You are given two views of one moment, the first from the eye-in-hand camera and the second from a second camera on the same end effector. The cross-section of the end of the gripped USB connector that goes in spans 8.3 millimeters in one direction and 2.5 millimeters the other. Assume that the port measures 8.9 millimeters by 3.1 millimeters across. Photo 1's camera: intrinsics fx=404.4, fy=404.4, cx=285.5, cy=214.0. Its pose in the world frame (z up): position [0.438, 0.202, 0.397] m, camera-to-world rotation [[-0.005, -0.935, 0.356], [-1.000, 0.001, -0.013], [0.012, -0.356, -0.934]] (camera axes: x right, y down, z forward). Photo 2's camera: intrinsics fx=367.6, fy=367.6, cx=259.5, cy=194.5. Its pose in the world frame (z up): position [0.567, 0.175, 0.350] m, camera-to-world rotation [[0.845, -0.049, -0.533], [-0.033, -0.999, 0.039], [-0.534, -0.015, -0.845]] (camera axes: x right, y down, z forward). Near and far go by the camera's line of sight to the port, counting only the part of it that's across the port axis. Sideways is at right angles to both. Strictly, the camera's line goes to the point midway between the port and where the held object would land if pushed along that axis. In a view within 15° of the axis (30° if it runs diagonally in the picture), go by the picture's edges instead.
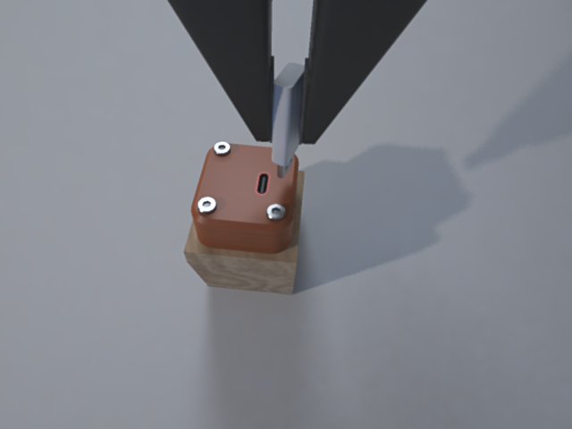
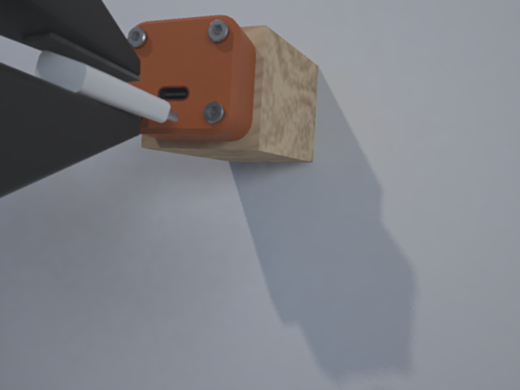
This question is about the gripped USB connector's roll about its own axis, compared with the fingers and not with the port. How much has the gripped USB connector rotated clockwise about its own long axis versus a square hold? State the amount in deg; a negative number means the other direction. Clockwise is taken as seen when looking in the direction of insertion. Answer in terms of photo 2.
21
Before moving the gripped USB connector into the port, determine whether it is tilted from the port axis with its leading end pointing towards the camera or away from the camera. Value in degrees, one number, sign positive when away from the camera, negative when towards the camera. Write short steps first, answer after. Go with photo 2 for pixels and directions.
If it were straight, the gripped USB connector would be seen about 33° from end-on
It's seen about 33° from end-on
Its rear end leans 33 - 33 = 0°
Final answer: 0
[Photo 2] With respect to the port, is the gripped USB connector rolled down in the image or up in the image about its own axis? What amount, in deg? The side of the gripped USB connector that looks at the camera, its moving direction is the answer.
18° down
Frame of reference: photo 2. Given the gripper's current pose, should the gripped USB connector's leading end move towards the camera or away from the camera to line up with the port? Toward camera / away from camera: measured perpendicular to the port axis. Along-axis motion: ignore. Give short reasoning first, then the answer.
Photo 2: leading end at [165, 113], port at [173, 93]
Photo 1: leading end at [284, 169], port at [262, 183]
Let g be the gap along the axis, d the offset away from photo 2's camera, and s the offset downward in photo 2
s ≈ 5.7 mm
In photo 2 it looks -0.4 mm out along the axis: 0.55 g + 0.83 d - 0.04 s = -0.4
In photo 1 it looks 4.3 mm out along the axis: 0.65 g - 0.66 d - 0.38 s = 4.3
Solving: g = 5.8 mm, d = -4.1 mm
Final answer: Away
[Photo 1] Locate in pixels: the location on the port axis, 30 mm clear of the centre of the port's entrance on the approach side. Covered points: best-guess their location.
[262, 109]
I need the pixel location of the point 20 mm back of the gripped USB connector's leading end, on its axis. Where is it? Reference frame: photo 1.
[287, 119]
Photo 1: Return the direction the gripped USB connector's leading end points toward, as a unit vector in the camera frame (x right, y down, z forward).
[-0.04, 0.60, 0.80]
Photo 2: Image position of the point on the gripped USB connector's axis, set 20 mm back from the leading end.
[115, 93]
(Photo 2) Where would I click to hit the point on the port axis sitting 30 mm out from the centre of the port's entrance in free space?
[95, 53]
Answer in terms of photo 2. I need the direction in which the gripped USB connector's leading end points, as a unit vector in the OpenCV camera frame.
[0.28, 0.00, 0.96]
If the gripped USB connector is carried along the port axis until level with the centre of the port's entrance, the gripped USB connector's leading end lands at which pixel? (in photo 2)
[177, 118]
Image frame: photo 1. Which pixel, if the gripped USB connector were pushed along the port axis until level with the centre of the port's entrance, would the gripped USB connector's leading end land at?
[284, 181]
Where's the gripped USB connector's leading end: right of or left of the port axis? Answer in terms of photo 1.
Right
